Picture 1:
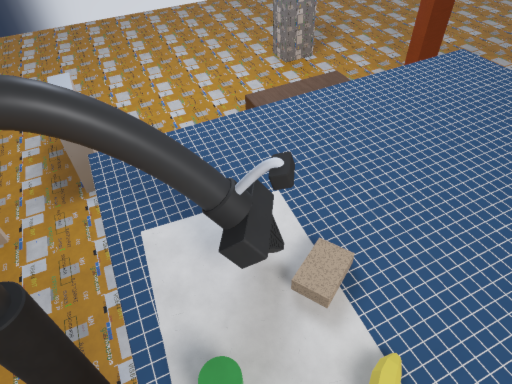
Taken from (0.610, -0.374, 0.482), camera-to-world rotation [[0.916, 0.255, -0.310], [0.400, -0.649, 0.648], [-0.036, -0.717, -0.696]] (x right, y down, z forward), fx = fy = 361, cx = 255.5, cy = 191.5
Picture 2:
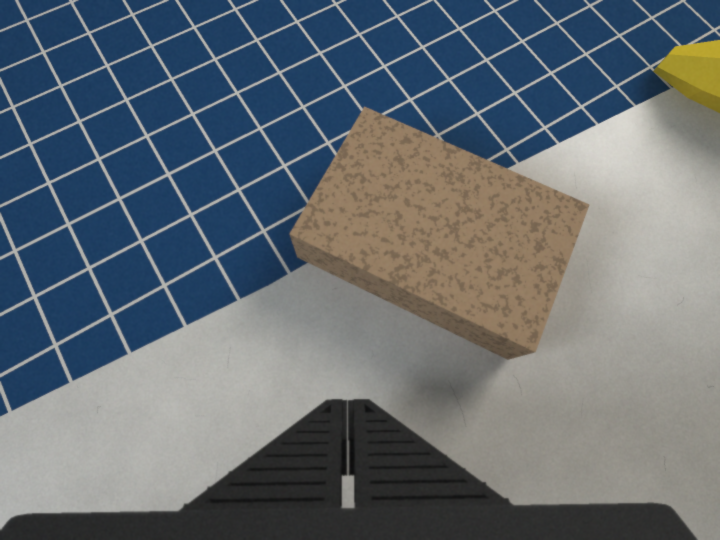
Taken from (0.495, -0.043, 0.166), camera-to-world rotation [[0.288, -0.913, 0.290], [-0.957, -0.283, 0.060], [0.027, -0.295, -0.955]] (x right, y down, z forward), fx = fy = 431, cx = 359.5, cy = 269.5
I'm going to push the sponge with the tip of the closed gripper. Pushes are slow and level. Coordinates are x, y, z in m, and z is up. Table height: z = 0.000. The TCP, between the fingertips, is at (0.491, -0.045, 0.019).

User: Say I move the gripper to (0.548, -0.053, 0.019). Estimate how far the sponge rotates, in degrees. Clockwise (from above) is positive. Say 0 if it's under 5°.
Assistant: 0

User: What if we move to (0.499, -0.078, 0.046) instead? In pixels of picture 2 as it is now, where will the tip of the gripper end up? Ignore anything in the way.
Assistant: (478, 428)

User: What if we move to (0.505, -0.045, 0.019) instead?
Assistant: (360, 374)
